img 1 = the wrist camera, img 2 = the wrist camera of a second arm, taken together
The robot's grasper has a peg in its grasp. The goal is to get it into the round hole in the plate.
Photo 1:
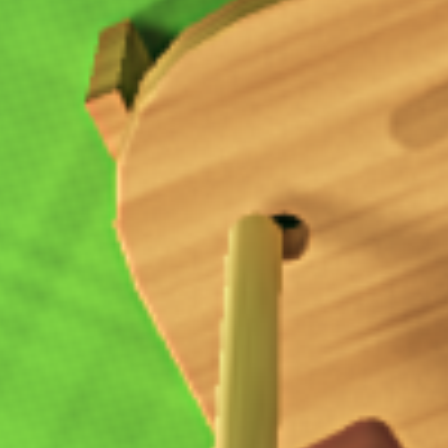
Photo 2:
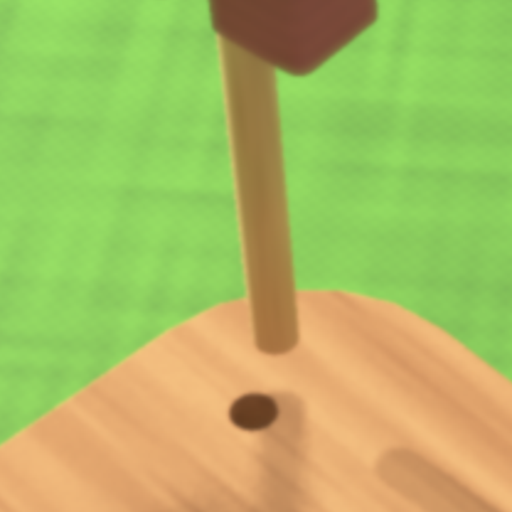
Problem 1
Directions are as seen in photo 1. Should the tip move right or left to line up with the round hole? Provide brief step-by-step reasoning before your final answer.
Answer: Tip at (255, 237), round hole at (284, 238)
Gap along the axis ≈ 6.5 mm
Pushed straight in, it lands at (256, 201)
Its miss has a component of 28.1 px left
Scale that way ≈ 11.97 px/mm
Offset = 28.1 / 11.97 = 2.3 mm
Answer: right

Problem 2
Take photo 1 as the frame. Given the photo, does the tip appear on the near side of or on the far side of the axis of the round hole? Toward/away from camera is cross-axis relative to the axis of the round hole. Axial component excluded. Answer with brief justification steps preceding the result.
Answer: Photo 1: tip at (255, 237), round hole at (284, 238)
Photo 2: tip at (275, 337), round hole at (253, 411)
Let g be the gap along the axis, d the offset away from photo 1's camera, and s the offset to the right in photo 1
s ≈ -2.4 mm
In photo 1 it looks 0.0 mm out along the axis: 0.46 g + 0.89 d + 0.01 s = 0.0
In photo 2 it looks 6.4 mm out along the axis: 0.64 g - 0.13 d - 0.76 s = 6.4
Solving: g = 6.5 mm, d = -3.3 mm
Answer: near side

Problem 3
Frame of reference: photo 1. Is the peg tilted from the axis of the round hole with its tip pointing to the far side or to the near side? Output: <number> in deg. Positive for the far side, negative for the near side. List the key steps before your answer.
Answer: If it were straight, the peg would be seen about 27° from end-on
It's seen about 26° from end-on
Its rear end leans 27 - 26 = 1° to the near side, so its tip points to the far side
Answer: 1

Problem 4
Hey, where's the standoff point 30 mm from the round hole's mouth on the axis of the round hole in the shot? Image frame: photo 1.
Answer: (285, 435)

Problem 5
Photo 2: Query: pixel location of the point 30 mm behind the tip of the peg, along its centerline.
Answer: (249, 85)

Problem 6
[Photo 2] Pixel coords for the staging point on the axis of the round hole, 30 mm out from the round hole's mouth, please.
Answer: (219, 177)

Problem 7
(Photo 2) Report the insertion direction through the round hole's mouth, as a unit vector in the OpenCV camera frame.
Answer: [-0.02, 0.64, 0.77]

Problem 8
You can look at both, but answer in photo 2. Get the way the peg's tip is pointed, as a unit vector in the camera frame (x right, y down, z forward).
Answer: [-0.03, 0.65, 0.76]

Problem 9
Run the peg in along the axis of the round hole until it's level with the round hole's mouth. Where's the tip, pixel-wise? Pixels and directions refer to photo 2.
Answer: (281, 383)
